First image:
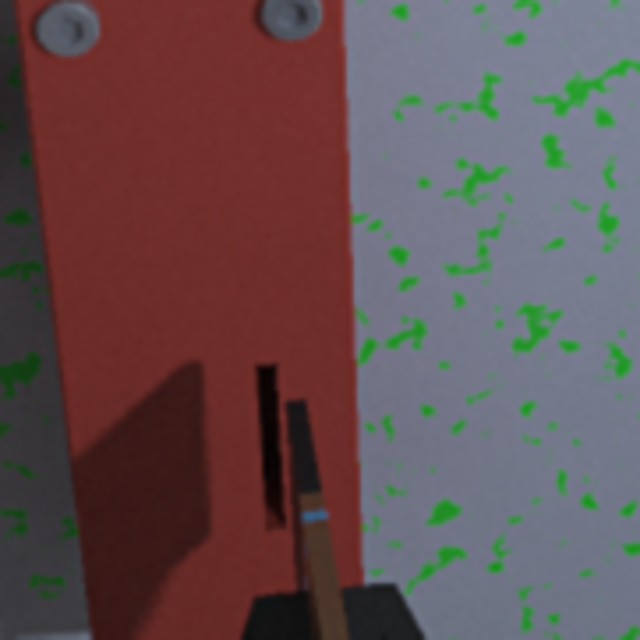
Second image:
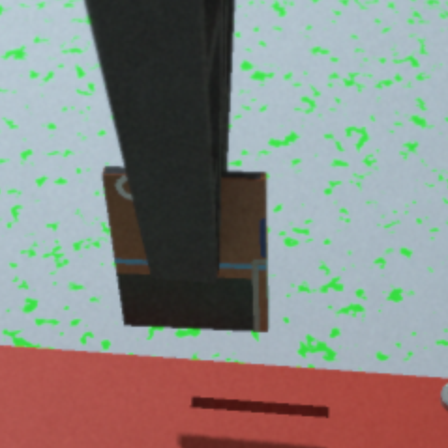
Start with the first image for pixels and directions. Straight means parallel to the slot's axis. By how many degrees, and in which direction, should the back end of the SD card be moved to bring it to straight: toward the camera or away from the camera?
2.3°, away from the camera
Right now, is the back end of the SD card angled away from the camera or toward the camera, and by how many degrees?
Toward the camera, 2.3 degrees
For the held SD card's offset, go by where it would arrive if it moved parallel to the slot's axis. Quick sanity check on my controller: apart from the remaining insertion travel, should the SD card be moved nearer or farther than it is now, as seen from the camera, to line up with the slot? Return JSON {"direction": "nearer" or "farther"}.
{"direction": "farther"}
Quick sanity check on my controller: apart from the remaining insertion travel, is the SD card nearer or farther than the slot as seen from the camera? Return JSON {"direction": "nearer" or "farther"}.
{"direction": "nearer"}
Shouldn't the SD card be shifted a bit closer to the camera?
No
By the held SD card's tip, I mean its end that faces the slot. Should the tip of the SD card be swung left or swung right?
It should be swung right.
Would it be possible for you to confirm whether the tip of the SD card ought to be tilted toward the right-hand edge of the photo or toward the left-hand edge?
It ought to be tilted toward the right-hand edge.
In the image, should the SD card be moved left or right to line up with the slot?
Left
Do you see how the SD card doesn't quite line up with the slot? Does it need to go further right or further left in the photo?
It needs to go further left.
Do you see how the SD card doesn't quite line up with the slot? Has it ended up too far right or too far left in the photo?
It's ended up too far right.
